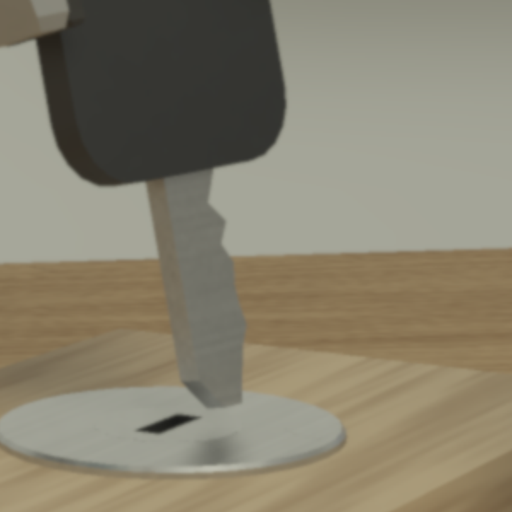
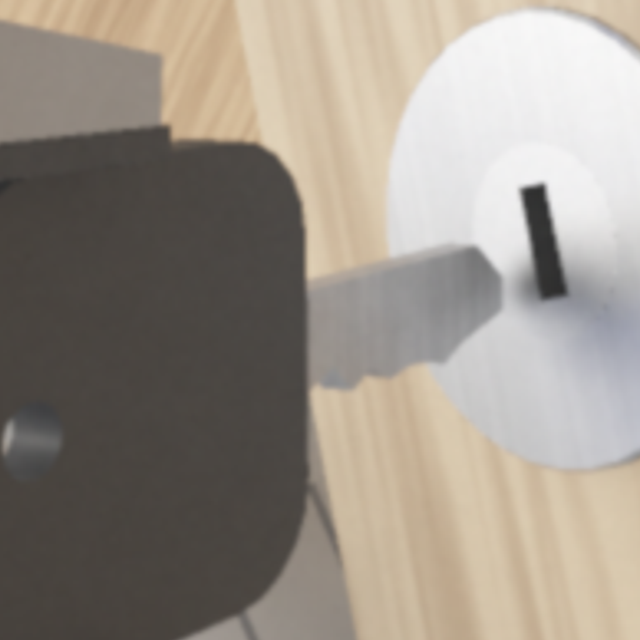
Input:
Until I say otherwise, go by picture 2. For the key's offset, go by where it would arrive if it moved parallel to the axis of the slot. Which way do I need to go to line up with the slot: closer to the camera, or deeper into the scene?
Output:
Closer to the camera.

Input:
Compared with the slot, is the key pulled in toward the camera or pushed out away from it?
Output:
Pushed out

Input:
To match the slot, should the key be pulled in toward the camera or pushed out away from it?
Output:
Pulled in

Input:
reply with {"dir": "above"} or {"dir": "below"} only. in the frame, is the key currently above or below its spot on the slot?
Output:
{"dir": "below"}

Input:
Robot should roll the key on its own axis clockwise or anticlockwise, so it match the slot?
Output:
anticlockwise

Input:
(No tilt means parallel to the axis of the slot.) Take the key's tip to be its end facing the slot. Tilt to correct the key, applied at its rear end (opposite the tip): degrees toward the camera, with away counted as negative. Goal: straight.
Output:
-12°
